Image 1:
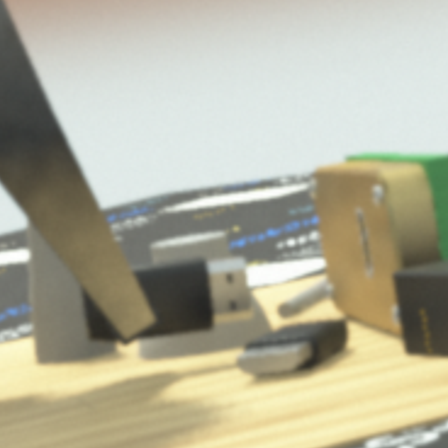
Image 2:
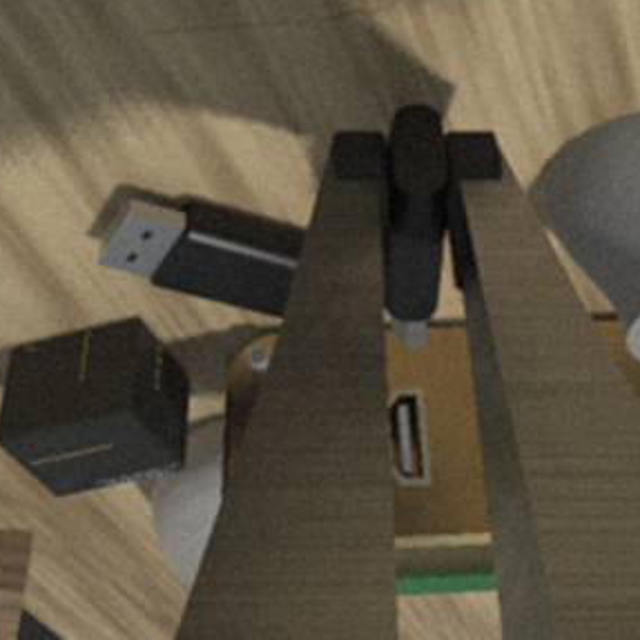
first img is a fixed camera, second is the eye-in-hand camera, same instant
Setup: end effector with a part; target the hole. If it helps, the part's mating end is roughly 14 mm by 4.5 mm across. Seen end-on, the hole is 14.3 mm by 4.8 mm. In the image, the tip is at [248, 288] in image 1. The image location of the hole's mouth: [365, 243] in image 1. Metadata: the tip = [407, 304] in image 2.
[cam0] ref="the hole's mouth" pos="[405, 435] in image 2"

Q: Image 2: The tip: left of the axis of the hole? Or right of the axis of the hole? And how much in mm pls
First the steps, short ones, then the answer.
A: Tip at [407, 304], hole at [405, 435]
Gap along the axis ≈ 28.8 mm
Pushed straight in, it lands at [402, 404]
Its miss has a component of 4.2 px left
Scale that way ≈ 6.12 px/mm
Offset = 4.2 / 6.12 = 0.7 mm
Final answer: left, 0.7 mm
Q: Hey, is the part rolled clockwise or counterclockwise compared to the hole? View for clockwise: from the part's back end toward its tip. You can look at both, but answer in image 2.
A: clockwise
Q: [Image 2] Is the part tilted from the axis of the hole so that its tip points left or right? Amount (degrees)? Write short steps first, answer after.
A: Tip at [407, 304]
30 mm back along its center line: [416, 183]
If it were straight, that would be at [413, 175]
The difference has a component of 3.6 px right
At about 7.52 px/mm, that's 3.6 / 7.52 = 0.5 mm
Its back end leans asin(0.5 / 30) = 1° that way, so its tip points left
Final answer: left, 1°
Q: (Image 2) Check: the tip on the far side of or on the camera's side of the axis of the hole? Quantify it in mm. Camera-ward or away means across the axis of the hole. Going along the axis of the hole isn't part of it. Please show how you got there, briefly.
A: Image 2: tip at [407, 304], hole at [405, 435]
Image 1: tip at [248, 288], hole at [365, 243]
Let g be the gap along the axis, d the offset away from image 2's camera, and s the offset to the right in image 2
s ≈ -0.7 mm
In image 2 it looks 18.4 mm out along the axis: 0.47 g + 0.88 d = 18.4
In image 1 it looks 28.2 mm out along the axis: 0.98 g + 0.04 d + 0.2 s = 28.2
Solving: g = 28.7 mm, d = 5.6 mm
Final answer: far side, 5.6 mm
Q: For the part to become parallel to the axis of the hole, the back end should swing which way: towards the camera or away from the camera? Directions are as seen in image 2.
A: away
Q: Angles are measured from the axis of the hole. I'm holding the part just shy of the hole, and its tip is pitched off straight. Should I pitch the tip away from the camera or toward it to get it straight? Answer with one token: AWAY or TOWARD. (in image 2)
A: TOWARD
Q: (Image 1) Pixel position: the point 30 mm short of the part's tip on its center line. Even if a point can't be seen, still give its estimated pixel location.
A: [118, 305]
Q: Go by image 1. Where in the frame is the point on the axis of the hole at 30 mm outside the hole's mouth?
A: [238, 265]
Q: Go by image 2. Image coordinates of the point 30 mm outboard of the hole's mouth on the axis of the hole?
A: [410, 331]
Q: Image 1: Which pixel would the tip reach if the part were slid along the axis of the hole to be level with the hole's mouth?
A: [369, 266]
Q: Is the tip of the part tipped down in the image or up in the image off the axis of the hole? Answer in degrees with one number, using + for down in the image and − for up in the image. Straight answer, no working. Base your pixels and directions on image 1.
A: 3
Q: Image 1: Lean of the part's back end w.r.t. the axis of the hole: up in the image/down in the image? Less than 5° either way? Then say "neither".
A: neither
